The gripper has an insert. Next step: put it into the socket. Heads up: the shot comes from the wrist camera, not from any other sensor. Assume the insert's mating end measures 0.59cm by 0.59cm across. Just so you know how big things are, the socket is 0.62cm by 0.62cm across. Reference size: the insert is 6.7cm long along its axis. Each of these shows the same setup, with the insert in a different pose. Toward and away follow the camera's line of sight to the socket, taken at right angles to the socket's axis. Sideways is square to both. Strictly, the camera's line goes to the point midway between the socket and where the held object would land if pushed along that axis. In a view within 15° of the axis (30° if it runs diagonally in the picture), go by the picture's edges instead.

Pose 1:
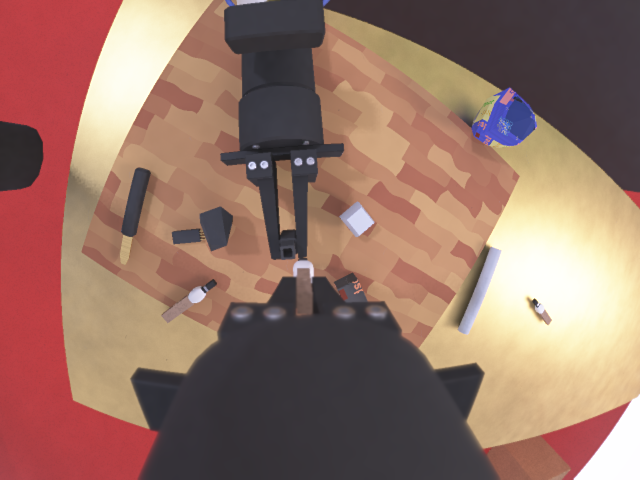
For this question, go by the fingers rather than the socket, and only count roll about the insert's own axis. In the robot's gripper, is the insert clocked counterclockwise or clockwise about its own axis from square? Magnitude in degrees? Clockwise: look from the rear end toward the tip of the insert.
counterclockwise, 1.6°

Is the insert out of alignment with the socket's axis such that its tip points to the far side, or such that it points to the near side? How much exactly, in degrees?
far side, 3.3°

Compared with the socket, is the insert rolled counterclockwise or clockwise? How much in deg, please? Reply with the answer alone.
clockwise, 2.9°

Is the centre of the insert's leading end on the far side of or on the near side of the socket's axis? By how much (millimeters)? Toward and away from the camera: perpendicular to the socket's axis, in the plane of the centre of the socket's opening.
far side, 3.4 mm
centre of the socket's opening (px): (287, 252)

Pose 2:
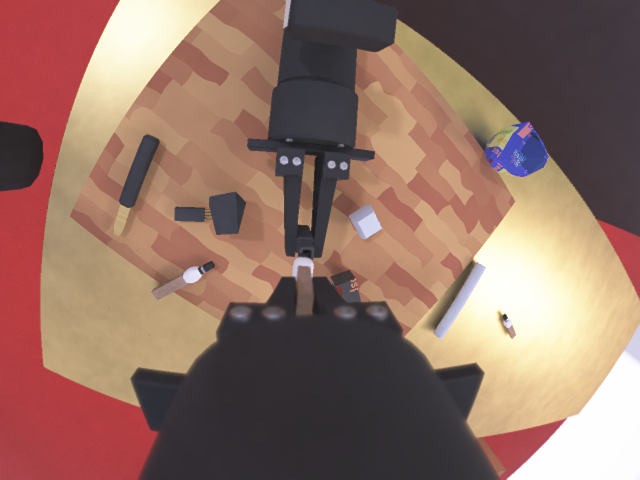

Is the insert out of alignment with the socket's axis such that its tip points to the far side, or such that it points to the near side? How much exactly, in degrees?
far side, 7.1°

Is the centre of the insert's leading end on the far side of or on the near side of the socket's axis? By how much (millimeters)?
near side, 1.5 mm
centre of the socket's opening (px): (306, 254)

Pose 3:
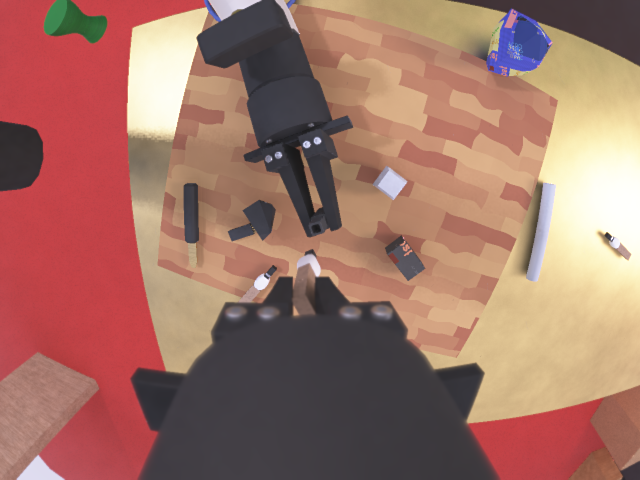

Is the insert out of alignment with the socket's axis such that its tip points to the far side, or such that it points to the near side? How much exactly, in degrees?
far side, 7.1°

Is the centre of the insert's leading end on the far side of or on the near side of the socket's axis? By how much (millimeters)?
far side, 5.7 mm
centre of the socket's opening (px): (316, 228)

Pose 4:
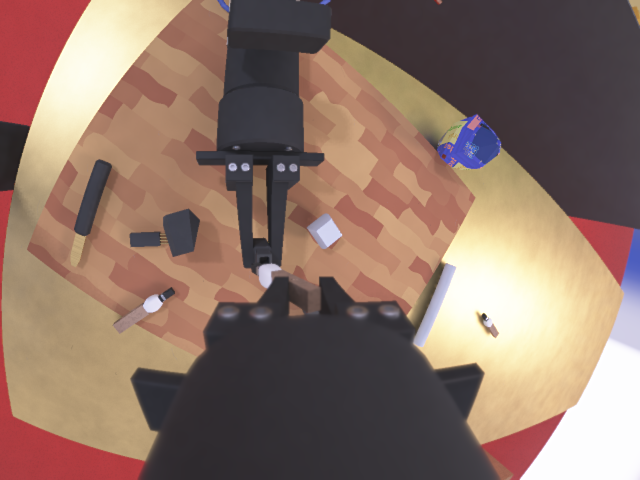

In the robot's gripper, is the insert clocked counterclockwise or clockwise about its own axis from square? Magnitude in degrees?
counterclockwise, 1.4°

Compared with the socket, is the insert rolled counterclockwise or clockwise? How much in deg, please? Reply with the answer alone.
counterclockwise, 1.2°

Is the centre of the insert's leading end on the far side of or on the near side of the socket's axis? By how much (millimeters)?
far side, 1.1 mm
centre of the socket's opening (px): (264, 261)

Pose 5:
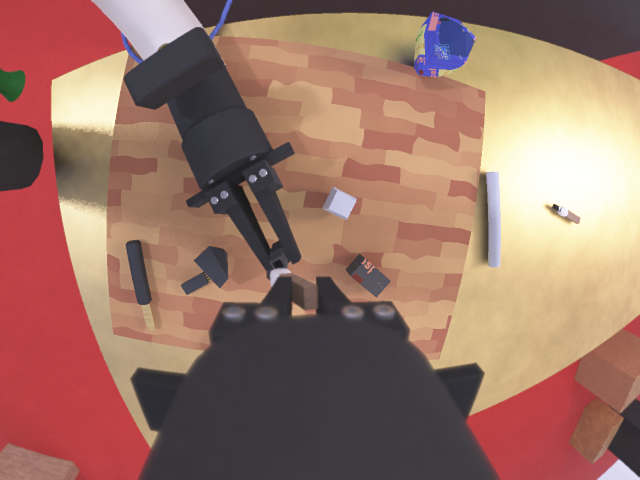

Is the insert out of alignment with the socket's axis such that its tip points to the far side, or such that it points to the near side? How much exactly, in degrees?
far side, 15.2°

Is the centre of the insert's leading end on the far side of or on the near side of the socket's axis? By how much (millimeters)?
far side, 2.3 mm
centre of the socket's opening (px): (278, 264)

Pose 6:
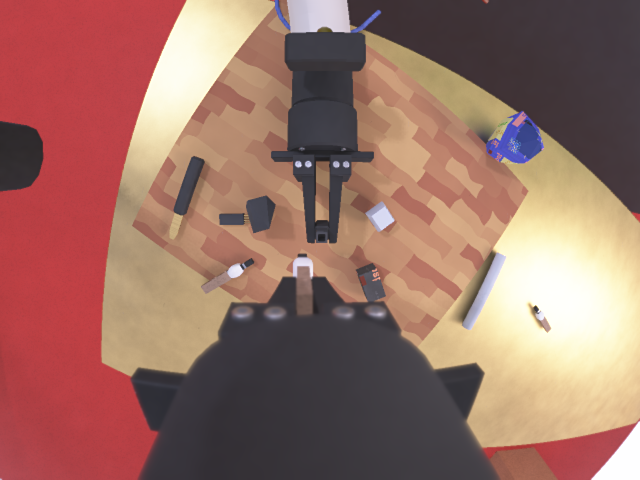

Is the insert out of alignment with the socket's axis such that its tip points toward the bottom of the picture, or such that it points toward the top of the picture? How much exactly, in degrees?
down, 0.2°

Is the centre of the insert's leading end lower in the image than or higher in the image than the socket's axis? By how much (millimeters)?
higher, 0.2 mm
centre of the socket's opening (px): (321, 237)

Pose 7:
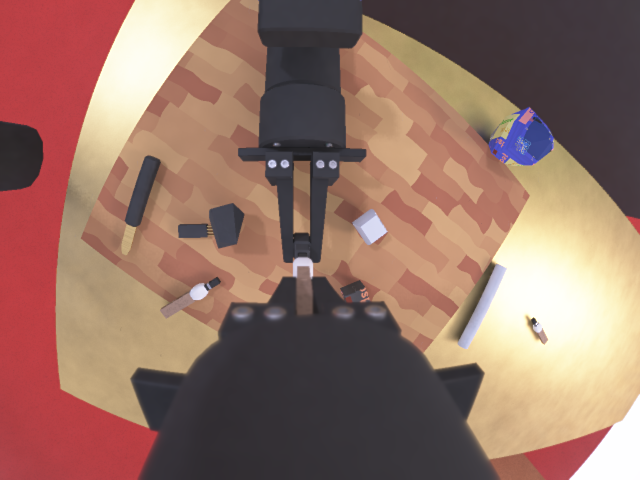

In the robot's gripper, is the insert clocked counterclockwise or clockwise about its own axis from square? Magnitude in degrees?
0.0°

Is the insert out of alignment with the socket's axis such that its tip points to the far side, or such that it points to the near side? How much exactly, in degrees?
0.0°

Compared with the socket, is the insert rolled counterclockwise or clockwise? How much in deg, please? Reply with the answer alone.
0.0°

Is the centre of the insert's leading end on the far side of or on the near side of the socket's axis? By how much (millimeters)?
0.0 mm
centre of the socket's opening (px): (302, 257)
